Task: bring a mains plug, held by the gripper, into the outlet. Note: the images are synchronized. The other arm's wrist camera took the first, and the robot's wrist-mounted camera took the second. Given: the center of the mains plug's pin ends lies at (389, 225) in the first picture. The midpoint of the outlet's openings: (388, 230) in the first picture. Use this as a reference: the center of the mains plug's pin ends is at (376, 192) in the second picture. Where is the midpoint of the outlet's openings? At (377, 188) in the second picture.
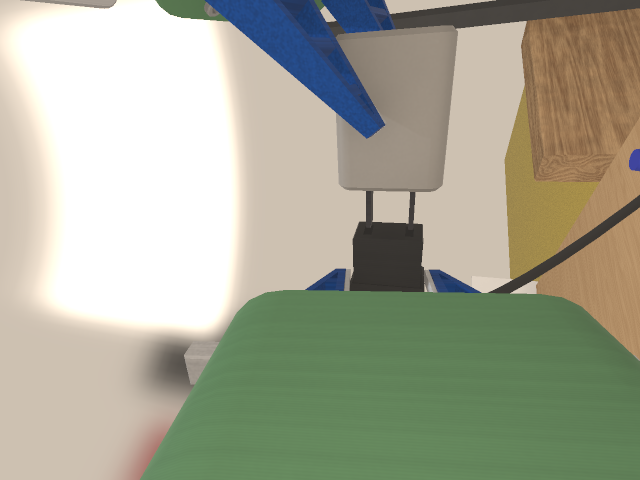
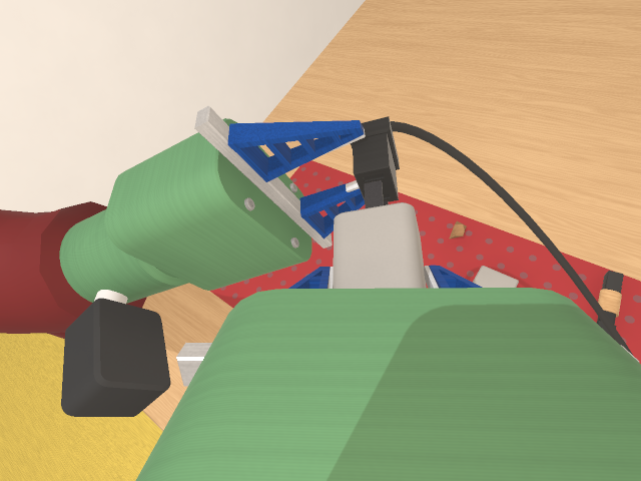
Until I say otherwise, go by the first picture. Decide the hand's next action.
It's lined up and straight, so guide it straight in.
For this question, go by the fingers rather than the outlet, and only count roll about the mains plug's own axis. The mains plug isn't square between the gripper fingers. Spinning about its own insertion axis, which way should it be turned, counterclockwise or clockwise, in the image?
clockwise
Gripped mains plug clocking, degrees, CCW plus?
+15°
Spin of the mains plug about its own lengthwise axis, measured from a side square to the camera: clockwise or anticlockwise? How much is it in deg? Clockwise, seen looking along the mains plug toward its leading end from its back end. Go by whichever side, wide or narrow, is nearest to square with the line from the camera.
3 degrees clockwise
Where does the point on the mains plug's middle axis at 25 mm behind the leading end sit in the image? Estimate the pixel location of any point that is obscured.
(392, 143)
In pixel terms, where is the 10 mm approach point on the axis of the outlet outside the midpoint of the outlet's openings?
(389, 200)
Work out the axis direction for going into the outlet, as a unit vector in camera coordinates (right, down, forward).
[0.06, 0.88, 0.47]
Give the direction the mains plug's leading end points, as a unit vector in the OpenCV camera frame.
[0.06, 0.88, 0.47]
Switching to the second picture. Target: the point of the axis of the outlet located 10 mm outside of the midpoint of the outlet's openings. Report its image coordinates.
(378, 209)
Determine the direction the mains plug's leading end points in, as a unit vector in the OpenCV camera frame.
[0.02, -0.88, 0.48]
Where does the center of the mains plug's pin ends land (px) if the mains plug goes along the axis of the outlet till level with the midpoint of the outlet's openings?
(376, 188)
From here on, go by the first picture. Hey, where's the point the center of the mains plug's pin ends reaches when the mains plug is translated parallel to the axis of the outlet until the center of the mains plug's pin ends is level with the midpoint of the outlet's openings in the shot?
(389, 230)
